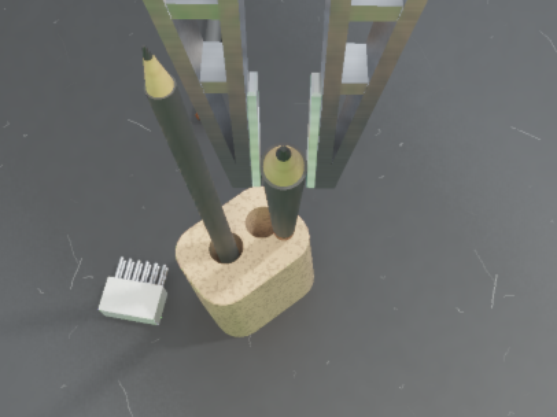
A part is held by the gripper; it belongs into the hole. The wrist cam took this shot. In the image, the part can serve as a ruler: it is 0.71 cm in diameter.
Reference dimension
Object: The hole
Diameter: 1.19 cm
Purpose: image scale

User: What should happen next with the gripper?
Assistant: Swing the part's top 20.2° farther from the camera, pivoting on its lower end. Shift the part 6 mm left and 7 mm farther from the camera. Then push it straight in.
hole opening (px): [262, 222]
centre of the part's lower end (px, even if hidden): [284, 230]
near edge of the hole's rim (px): [265, 237]
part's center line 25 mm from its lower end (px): [283, 223]
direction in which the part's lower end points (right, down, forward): [0.00, 0.05, 1.00]
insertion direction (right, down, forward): [0.08, 0.38, 0.92]
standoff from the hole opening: 4 mm
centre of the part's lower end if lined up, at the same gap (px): [261, 217]
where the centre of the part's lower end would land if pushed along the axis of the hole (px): [285, 235]
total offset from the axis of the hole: 9 mm
